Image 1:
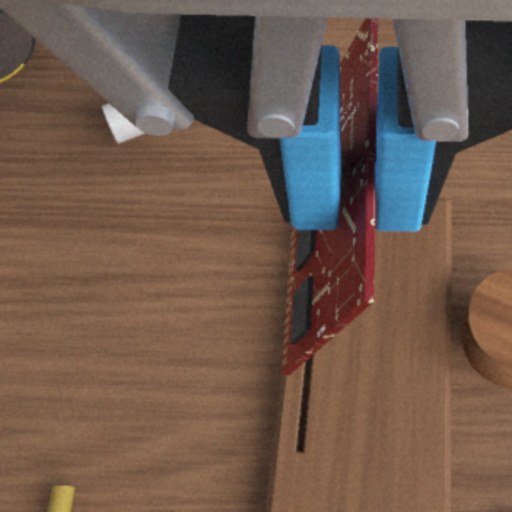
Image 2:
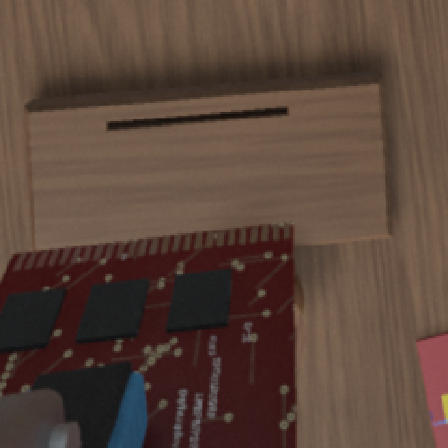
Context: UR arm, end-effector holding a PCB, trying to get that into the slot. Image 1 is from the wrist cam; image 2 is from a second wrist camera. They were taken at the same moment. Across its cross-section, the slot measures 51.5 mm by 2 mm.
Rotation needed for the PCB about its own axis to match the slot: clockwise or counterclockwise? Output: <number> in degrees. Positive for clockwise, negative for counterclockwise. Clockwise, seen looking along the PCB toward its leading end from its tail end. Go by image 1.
3
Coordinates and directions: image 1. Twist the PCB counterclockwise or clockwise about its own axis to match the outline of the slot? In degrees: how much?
Clockwise, 3°
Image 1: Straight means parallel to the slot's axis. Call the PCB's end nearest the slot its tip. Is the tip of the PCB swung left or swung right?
It's swung left.
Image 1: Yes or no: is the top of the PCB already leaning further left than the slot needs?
no
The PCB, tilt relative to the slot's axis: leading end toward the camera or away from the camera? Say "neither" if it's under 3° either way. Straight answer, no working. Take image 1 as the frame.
Away
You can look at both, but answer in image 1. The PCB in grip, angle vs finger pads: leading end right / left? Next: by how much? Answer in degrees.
Left, 18°
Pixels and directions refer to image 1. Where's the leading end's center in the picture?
(293, 249)
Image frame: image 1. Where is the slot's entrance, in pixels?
(308, 356)
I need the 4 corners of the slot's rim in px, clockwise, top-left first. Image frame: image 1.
(314, 272), (320, 272), (303, 450), (295, 450)
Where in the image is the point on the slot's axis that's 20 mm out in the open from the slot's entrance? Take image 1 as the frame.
(305, 332)
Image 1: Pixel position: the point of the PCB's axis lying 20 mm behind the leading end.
(321, 210)
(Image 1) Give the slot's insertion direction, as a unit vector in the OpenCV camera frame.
[-0.02, 0.52, 0.85]
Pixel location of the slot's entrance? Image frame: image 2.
(198, 118)
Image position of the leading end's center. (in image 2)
(154, 240)
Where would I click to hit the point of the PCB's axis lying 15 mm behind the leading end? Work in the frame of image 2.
(137, 313)
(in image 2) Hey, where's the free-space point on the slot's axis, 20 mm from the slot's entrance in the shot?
(190, 142)
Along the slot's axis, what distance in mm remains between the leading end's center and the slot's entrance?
71.1 mm
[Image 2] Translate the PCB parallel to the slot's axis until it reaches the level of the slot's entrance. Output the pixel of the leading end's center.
(198, 118)
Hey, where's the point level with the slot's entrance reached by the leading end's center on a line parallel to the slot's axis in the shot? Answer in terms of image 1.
(308, 356)
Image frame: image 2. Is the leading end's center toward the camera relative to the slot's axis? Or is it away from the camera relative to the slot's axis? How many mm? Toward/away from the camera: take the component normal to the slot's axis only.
0.0 mm
